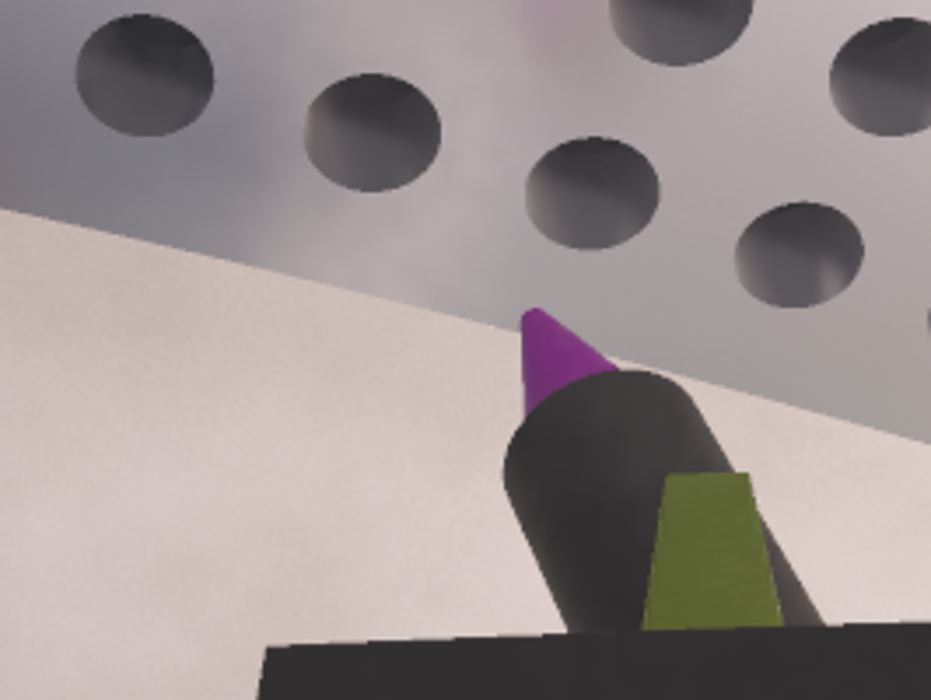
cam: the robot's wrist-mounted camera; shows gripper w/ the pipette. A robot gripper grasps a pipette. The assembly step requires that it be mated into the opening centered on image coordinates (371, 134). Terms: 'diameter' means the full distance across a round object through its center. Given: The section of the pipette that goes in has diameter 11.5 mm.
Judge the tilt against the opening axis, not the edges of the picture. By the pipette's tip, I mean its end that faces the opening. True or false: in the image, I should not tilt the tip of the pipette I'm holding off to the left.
True
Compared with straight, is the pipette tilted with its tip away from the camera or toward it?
It's tilted with its tip away from the camera.
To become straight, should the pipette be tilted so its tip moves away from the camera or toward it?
It should be tilted so its tip moves toward the camera.
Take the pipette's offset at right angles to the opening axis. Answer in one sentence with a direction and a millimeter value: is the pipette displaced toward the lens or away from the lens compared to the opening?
It is displaced 4.0 mm away from the lens.
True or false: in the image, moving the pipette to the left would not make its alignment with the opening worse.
True
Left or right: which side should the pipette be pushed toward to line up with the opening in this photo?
left
